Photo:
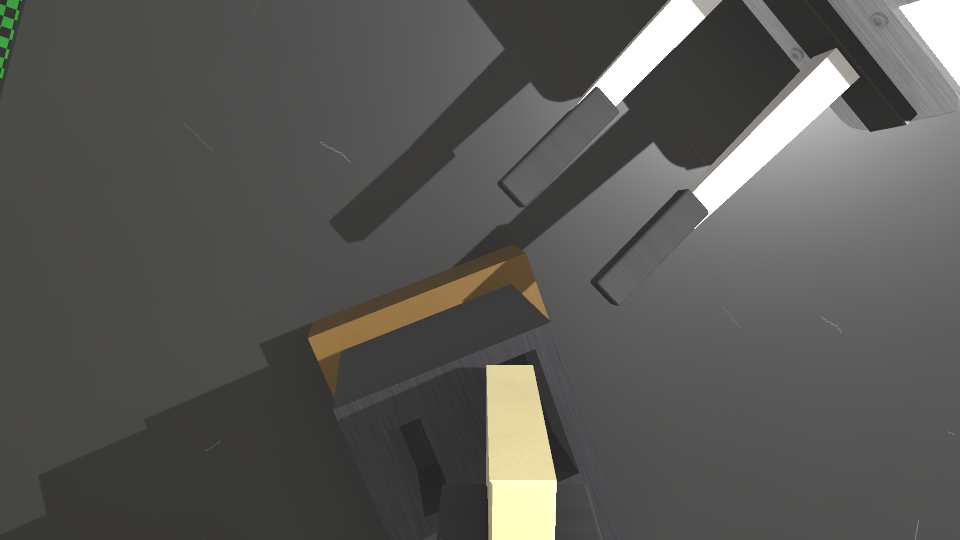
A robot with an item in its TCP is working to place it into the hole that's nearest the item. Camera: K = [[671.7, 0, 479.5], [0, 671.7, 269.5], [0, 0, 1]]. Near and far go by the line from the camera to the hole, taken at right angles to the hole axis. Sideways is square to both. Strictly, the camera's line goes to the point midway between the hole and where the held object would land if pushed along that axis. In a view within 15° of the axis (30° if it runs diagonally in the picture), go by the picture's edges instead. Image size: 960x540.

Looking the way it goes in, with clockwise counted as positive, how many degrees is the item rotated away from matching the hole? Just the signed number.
+20
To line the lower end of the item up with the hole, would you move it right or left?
right
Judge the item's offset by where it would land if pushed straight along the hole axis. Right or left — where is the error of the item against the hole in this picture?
Left
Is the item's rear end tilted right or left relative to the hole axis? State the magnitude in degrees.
left, 10°
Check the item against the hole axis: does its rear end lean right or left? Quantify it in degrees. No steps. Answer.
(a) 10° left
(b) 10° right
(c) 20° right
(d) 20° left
a
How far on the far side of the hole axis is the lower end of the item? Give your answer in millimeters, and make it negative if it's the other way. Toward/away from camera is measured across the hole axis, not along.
-4.7
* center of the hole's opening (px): [536, 421]
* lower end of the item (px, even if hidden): [508, 432]
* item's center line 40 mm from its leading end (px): [516, 517]
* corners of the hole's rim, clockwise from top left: [490, 367], [535, 349], [579, 473], [536, 491]
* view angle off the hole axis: 27°
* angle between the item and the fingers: 0°
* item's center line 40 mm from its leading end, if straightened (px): [545, 507]
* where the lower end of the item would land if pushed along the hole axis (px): [504, 422]
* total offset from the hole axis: 9.4 mm
